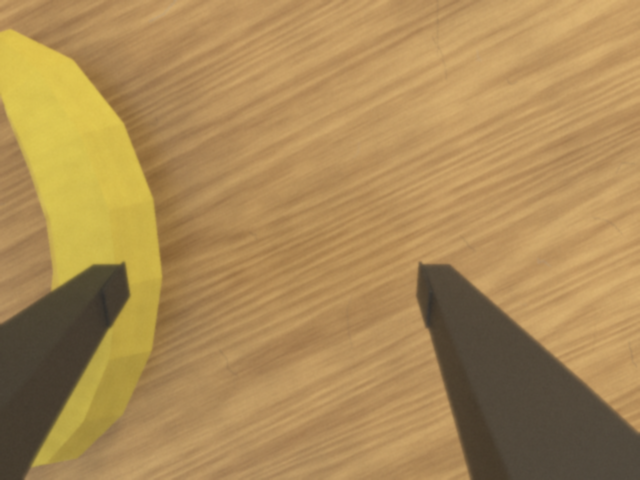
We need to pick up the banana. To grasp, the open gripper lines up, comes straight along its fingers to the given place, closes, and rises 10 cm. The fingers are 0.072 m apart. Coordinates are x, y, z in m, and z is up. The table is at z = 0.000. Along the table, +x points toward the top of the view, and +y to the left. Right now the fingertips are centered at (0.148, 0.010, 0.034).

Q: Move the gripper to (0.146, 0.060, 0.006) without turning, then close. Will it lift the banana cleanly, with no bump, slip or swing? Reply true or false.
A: true
